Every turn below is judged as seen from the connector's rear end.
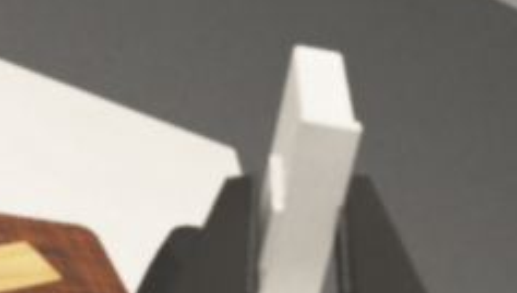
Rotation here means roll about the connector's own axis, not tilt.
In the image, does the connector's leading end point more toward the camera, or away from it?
Away
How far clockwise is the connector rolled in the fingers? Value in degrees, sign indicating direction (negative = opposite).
12
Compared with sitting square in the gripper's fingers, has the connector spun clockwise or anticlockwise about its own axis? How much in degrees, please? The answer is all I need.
Clockwise, 12 degrees
